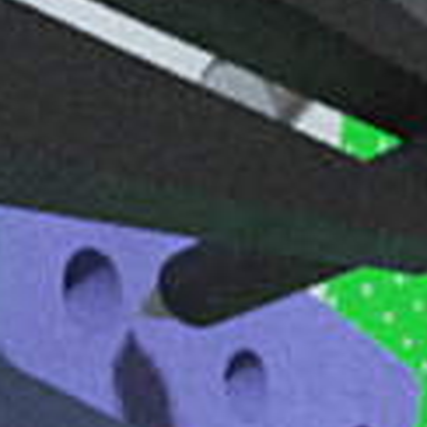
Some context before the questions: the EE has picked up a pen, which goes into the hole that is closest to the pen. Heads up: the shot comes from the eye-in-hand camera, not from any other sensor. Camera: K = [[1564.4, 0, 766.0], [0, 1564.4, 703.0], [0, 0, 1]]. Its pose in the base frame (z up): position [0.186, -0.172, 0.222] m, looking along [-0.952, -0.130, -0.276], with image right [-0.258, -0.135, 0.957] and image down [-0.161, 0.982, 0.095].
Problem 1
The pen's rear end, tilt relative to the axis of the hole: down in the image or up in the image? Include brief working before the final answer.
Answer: Leading end at (140, 313)
30 mm back along its center line: (234, 272)
If it were straight, that would be at (329, 319)
The difference has a component of 43.8 px up in the image
At about 7.95 px/mm, that's 43.8 / 7.95 = 5.5 mm
Its rear end leans asin(5.5 / 30) = 11° that way, so its leading end points down in the image
Answer: Up
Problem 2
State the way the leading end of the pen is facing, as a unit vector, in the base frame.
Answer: [-0.52, -0.01, -0.86]
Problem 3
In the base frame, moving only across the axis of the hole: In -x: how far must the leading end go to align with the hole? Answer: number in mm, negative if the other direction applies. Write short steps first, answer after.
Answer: Move down in the image ≈ -2.8 mm, along [-0.38, 0.93, 0.00]
Move away from the camera ≈ -4.2 mm, along [-0.93, -0.38, 0.00]
x: -2.8 × -0.38 + -4.2 × -0.93 = 5.0 mm
Answer: -5.0
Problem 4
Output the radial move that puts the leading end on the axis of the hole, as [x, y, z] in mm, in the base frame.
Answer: [4.9, -1.0, 0.0]
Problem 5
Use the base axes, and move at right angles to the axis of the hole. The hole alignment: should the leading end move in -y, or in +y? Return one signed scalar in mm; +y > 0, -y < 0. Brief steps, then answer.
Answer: Move down in the image ≈ -2.8 mm, along [-0.38, 0.93, 0.00]
Move away from the camera ≈ -4.2 mm, along [-0.93, -0.38, 0.00]
y: -2.8 × 0.93 + -4.2 × -0.38 = -1.0 mm
Answer: -1.0
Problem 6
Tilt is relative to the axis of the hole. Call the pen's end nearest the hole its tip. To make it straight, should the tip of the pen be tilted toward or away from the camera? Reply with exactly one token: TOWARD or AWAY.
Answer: TOWARD
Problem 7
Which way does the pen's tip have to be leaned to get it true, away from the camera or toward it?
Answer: Toward
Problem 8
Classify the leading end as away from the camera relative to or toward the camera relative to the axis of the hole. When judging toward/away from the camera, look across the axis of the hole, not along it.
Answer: Away
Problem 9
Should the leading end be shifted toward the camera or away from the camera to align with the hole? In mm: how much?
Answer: 4.2 mm toward
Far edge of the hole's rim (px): (122, 292)
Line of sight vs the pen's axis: 25 degrees
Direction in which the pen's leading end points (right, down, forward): [-0.69, -0.01, 0.73]
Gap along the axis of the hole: 4.2 mm
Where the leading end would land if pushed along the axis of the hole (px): (115, 313)
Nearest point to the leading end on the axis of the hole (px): (118, 292)
